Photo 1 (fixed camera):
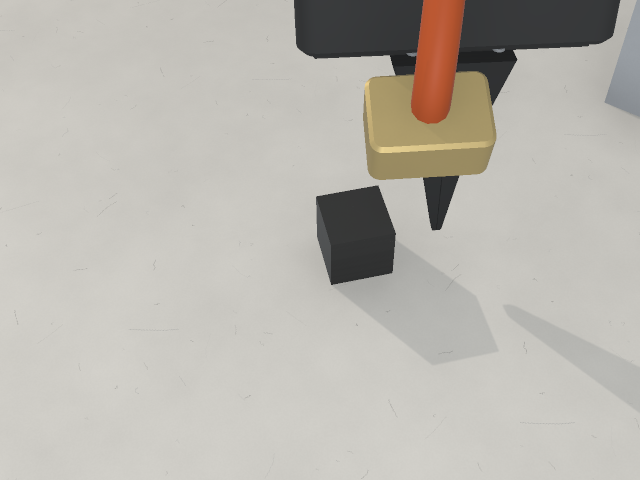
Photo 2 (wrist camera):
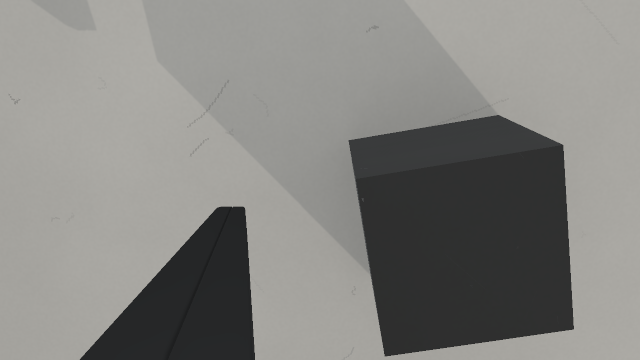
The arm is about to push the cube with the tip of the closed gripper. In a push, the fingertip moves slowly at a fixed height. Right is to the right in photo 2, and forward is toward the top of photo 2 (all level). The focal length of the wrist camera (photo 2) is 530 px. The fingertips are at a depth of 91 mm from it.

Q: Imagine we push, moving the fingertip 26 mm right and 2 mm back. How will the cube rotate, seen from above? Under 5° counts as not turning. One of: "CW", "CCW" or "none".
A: none

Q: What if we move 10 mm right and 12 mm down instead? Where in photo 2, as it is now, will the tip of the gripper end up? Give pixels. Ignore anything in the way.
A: (297, 197)
